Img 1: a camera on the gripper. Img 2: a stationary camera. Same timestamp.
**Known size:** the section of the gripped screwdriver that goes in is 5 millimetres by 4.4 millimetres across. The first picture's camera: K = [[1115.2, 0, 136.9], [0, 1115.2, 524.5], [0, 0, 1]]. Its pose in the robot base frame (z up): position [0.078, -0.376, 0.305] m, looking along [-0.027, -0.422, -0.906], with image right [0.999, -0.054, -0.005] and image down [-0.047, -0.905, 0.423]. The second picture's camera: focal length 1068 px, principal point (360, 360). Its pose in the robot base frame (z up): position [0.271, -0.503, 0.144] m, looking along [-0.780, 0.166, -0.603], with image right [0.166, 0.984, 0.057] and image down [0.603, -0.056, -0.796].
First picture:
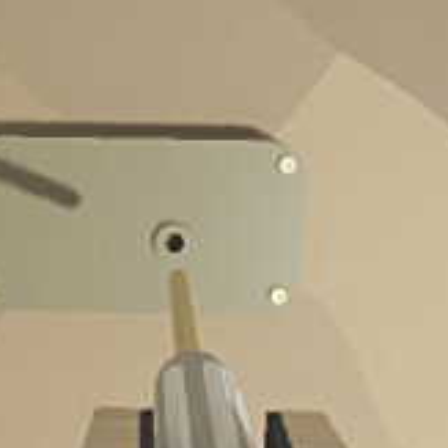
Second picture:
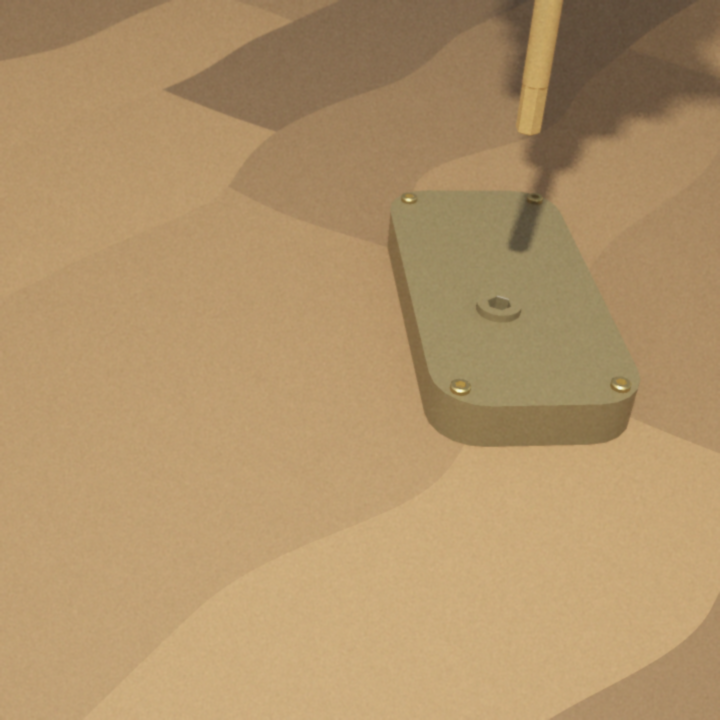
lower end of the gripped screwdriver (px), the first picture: (179, 278)
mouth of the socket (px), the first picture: (174, 243)
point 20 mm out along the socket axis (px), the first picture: (176, 259)
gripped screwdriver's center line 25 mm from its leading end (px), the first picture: (182, 305)
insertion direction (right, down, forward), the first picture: [0.00, -0.42, 0.91]
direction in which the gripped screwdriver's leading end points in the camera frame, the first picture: [0.00, -0.42, 0.91]
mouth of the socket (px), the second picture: (499, 302)
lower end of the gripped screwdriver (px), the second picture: (527, 130)
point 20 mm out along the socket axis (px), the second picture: (512, 224)
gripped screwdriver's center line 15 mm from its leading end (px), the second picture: (539, 57)
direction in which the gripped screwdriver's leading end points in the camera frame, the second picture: [-0.06, 0.80, 0.60]
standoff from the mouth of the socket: 41.3 mm
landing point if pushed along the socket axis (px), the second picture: (499, 302)
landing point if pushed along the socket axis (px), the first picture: (174, 243)
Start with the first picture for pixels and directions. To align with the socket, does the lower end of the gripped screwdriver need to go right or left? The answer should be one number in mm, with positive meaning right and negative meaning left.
0.0
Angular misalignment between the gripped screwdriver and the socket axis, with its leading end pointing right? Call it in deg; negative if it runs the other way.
0
